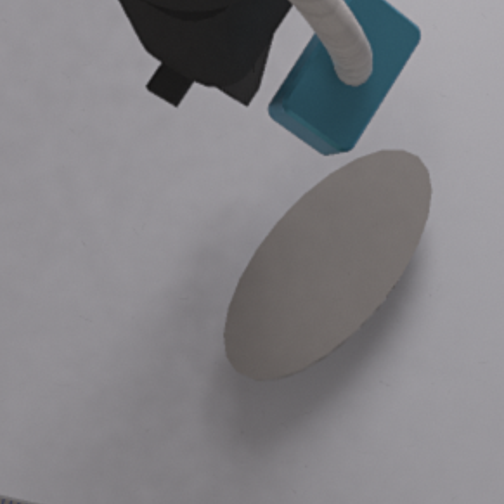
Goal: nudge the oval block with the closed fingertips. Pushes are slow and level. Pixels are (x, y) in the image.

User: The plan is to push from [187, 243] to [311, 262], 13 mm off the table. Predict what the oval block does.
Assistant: It slides along with almost no turn.
